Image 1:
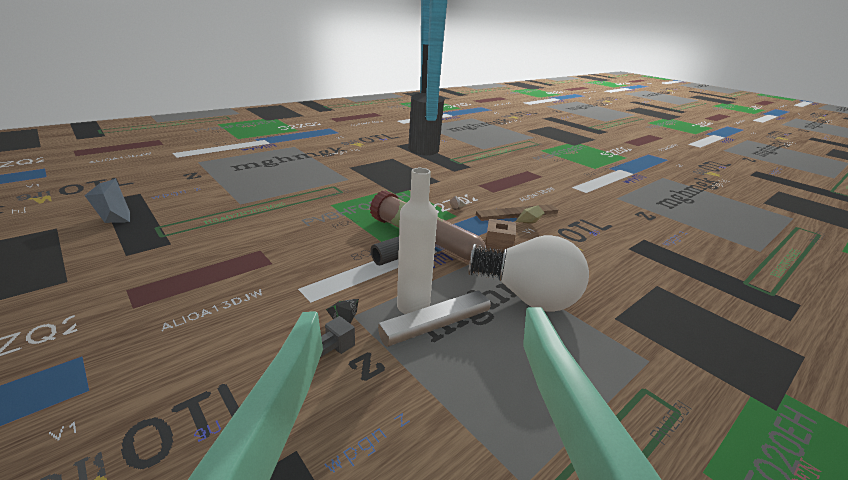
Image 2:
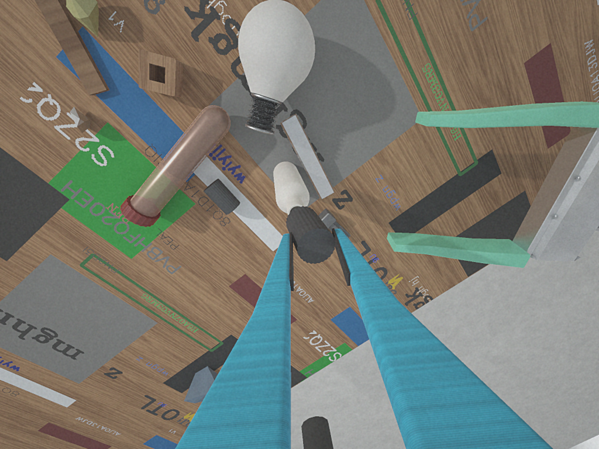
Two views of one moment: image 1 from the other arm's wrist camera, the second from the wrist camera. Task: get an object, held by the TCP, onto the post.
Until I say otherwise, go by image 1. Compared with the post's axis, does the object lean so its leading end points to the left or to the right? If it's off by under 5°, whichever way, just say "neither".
neither
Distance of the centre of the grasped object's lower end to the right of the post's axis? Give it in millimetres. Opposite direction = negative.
0.8
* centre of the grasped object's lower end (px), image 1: (423, 149)
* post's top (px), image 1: (421, 170)
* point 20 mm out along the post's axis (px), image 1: (422, 140)
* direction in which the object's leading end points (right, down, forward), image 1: [-0.07, 0.81, 0.58]
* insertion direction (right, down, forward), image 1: [-0.06, 0.87, 0.49]
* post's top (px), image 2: (297, 213)
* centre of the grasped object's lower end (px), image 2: (302, 221)
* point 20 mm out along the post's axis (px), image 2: (301, 226)
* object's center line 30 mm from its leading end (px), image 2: (315, 245)
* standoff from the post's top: 14.7 mm
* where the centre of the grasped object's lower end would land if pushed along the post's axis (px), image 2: (299, 212)
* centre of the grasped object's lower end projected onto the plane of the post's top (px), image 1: (422, 171)
